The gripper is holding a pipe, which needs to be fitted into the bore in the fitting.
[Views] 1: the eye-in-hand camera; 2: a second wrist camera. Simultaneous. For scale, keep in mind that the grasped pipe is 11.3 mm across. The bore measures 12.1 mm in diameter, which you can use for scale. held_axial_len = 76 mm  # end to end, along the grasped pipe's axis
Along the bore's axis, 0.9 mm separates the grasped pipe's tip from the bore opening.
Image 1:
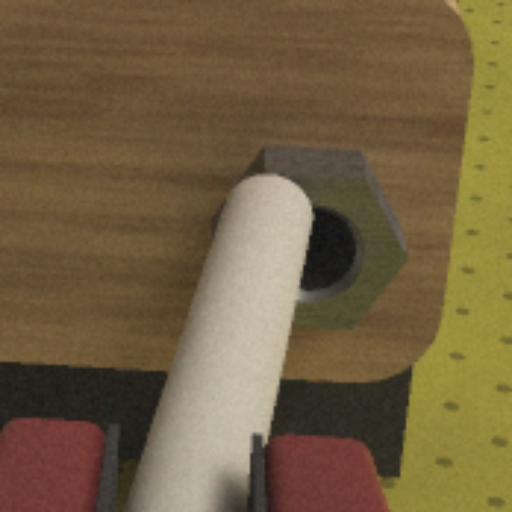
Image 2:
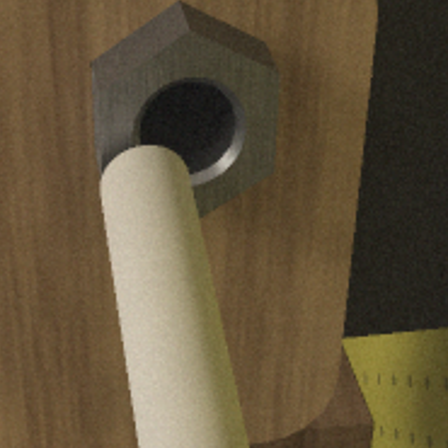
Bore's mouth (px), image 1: [309, 254]
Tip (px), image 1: [268, 215]
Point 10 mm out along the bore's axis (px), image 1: [312, 292]
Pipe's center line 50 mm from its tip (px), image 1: [211, 427]
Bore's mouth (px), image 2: [189, 133]
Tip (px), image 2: [144, 184]
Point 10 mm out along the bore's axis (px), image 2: [201, 172]
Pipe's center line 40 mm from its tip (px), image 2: [186, 408]
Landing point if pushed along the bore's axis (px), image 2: [143, 181]
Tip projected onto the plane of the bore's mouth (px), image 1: [268, 211]
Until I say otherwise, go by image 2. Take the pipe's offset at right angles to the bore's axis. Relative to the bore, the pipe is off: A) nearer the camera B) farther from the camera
B
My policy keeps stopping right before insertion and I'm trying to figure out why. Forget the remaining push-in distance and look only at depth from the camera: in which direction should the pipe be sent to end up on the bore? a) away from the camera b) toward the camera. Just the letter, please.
b
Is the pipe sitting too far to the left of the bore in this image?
Yes
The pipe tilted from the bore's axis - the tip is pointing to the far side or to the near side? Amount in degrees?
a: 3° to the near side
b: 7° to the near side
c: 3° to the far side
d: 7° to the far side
b
